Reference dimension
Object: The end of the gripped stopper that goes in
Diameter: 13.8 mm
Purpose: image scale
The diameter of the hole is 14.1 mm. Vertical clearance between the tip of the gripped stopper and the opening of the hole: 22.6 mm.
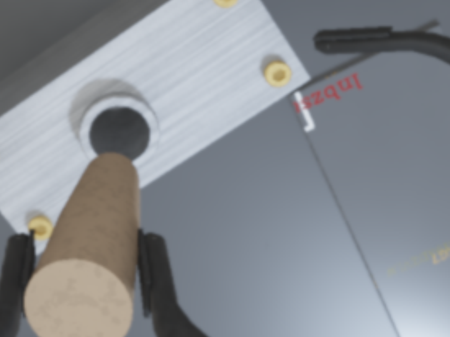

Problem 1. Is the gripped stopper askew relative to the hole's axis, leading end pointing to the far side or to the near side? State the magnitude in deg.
0 degrees

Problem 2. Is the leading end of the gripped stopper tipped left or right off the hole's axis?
right

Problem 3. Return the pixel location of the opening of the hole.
[119, 135]

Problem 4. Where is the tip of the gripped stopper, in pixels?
[111, 178]

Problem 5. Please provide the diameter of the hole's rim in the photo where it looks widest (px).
63

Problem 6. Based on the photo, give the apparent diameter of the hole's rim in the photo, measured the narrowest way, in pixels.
59

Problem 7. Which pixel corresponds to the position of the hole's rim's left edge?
[88, 138]

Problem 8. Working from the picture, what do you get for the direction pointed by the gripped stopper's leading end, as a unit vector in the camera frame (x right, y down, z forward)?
[0.14, -0.27, 0.95]

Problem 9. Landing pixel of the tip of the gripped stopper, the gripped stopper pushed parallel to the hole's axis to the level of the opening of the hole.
[108, 138]

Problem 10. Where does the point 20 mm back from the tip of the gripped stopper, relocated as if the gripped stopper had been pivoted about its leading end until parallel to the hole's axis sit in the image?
[115, 226]

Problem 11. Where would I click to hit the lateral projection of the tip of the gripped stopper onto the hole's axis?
[124, 174]

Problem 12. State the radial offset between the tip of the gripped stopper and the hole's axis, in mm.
2.7

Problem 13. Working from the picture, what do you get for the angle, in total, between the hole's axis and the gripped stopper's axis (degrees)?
8
